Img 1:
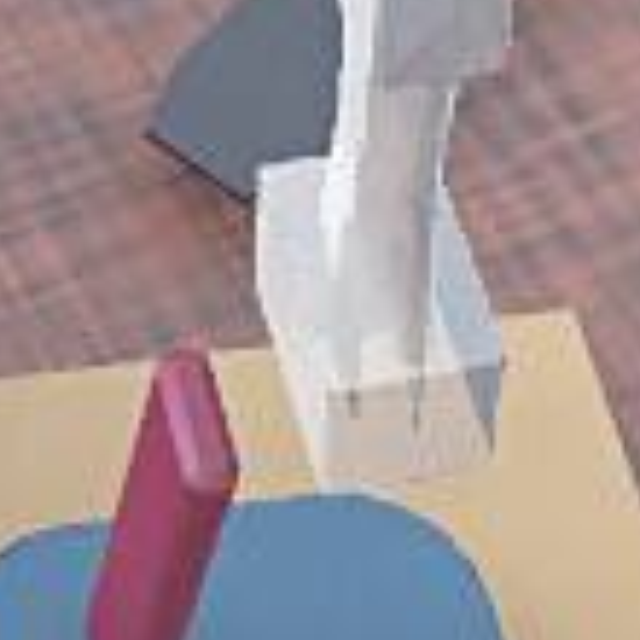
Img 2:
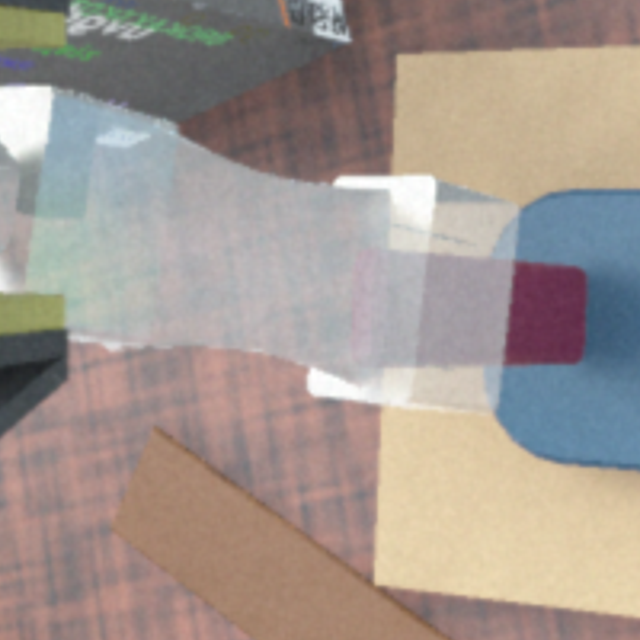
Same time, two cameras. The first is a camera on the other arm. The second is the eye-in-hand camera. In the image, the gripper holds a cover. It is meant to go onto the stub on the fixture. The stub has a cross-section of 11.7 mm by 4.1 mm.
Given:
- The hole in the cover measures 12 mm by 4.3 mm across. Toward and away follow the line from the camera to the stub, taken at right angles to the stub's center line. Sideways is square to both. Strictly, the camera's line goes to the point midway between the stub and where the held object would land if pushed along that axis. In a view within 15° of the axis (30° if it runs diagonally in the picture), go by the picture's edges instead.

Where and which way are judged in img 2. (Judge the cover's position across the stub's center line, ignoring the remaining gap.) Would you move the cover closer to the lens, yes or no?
No
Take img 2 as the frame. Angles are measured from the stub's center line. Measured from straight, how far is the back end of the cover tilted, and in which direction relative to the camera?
7.3°, away from the camera
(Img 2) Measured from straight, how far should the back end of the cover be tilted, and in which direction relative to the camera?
7.3°, toward the camera
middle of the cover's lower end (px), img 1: (370, 371)
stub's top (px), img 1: (200, 412)
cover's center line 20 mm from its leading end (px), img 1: (385, 190)
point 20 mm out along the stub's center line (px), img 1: (248, 256)
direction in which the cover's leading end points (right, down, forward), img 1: [0.11, 0.61, 0.79]
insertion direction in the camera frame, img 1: [-0.04, 0.53, 0.84]
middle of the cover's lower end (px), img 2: (460, 306)
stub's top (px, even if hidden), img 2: (363, 307)
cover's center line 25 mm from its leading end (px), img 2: (270, 264)
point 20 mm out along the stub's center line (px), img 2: (232, 303)
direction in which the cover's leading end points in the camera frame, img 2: [0.56, 0.16, 0.82]
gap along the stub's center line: 2 mm
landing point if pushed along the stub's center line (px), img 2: (470, 306)
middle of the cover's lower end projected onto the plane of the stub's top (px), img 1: (365, 385)
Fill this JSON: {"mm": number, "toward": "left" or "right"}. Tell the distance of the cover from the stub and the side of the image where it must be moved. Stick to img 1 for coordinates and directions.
{"mm": 10, "toward": "left"}
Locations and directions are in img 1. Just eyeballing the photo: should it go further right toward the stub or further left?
It should go further left.
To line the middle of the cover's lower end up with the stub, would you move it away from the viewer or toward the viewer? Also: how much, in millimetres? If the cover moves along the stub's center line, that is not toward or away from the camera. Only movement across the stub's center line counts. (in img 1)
7 mm toward
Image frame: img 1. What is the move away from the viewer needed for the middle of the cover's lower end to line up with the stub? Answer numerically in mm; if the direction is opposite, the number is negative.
-7
